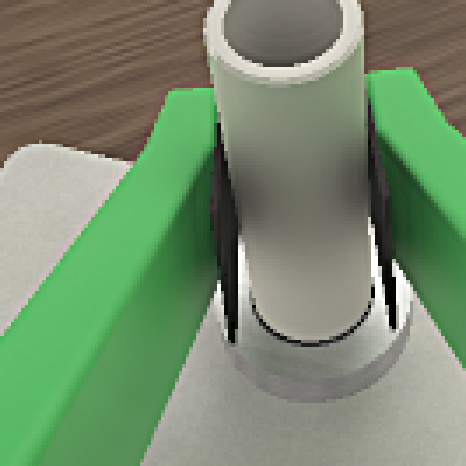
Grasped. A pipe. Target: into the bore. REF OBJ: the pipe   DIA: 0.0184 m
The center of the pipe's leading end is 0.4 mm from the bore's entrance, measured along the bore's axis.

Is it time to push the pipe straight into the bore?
Yes. It's lined up and straight, so push it straight in.

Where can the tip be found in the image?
[312, 289]

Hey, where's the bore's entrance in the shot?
[312, 292]

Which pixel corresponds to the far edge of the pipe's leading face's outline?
[306, 240]

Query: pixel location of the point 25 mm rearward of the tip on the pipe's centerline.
[302, 200]

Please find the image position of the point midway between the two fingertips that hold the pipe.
[297, 140]

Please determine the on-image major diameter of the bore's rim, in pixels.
124 px

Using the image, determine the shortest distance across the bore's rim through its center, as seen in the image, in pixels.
105 px

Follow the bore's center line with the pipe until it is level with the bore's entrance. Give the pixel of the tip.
[312, 290]
